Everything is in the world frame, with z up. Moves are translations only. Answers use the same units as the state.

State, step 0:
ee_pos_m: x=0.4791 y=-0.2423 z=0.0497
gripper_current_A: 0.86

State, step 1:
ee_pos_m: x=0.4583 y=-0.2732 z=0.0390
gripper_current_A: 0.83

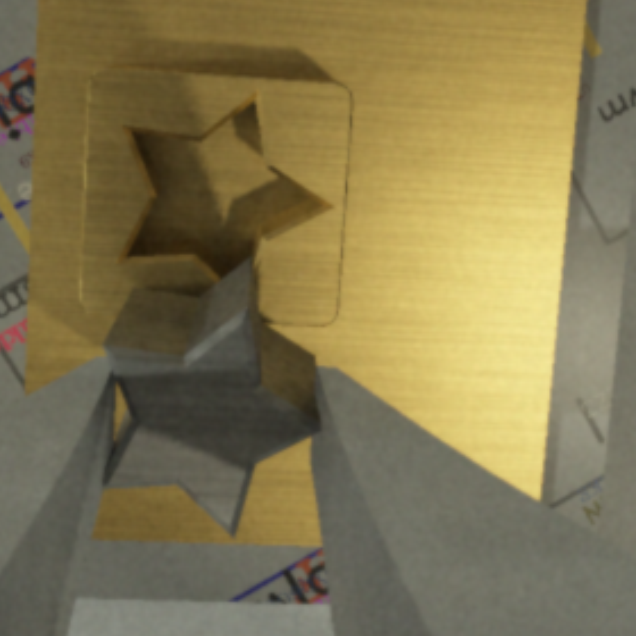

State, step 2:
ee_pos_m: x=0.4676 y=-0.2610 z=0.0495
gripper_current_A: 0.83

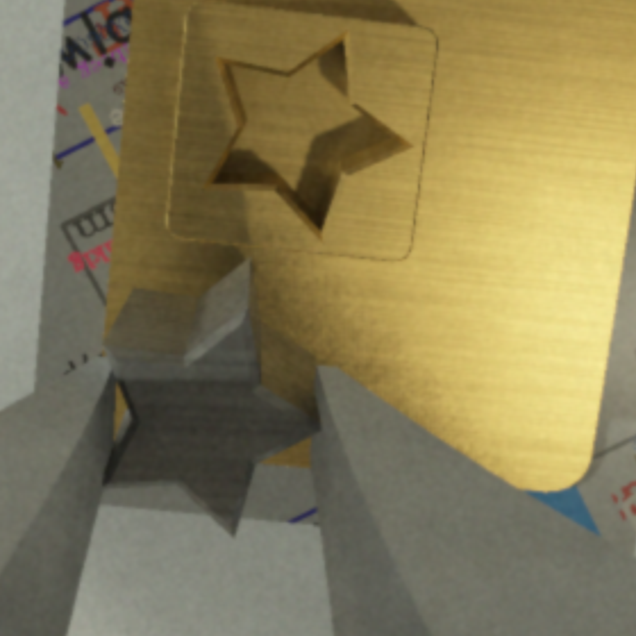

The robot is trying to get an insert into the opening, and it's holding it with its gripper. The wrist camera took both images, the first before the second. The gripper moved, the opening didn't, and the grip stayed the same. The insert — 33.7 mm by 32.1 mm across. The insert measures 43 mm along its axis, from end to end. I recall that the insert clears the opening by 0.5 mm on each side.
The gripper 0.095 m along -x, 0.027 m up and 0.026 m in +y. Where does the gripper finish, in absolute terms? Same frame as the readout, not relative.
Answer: x=0.3726 y=-0.2350 z=0.0765
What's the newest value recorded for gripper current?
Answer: 0.83 A
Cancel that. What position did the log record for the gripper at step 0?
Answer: x=0.4791 y=-0.2423 z=0.0497
